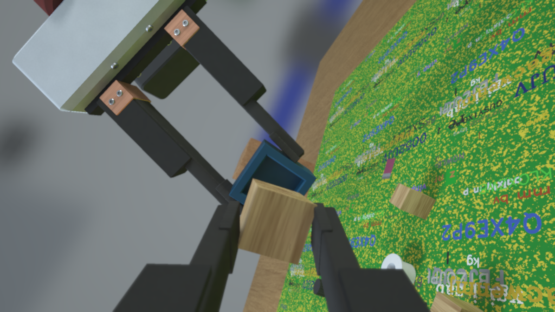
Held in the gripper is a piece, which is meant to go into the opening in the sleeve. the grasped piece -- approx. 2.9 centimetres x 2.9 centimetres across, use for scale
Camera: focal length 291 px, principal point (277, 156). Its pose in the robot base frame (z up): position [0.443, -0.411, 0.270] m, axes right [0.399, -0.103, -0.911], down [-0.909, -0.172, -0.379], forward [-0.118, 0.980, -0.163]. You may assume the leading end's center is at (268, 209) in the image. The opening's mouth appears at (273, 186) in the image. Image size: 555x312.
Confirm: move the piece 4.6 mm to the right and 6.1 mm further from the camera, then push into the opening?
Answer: Not yet. That move goes the wrong way. Swing the piece's tail end 6 degrees to the left and 7 degrees further from the camera, pivoting on its leading end. Roll it 16 degrees clockwise, as seen from its tail end. Move the piece 4.6 mm to the right and 6.1 mm nearer to the camera. Then push it straight in.
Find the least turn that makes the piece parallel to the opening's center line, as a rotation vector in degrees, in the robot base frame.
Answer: [-1, 0, -9]
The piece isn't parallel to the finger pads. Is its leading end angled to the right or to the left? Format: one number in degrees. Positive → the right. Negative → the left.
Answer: -8
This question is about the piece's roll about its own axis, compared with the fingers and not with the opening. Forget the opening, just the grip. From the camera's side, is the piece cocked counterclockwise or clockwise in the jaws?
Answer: clockwise
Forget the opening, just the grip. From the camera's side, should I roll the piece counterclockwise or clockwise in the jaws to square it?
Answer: counterclockwise
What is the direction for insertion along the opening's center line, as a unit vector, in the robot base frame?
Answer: [0.00, 1.00, -0.05]
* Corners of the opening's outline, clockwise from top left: (267, 155), (304, 180), (278, 216), (241, 192)
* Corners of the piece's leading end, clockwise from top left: (253, 178), (298, 192), (283, 239), (237, 225)
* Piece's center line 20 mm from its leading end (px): (272, 216)
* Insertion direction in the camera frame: [-0.06, -0.15, 0.99]
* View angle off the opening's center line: 15 degrees
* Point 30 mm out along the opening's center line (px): (275, 200)
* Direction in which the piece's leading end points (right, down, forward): [-0.14, -0.02, 0.99]
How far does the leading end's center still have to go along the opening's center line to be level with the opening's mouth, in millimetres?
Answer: Unclear at this size: about 9 to 30 mm. A closer look would settle it.
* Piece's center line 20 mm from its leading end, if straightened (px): (269, 221)
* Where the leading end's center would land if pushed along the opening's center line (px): (267, 196)
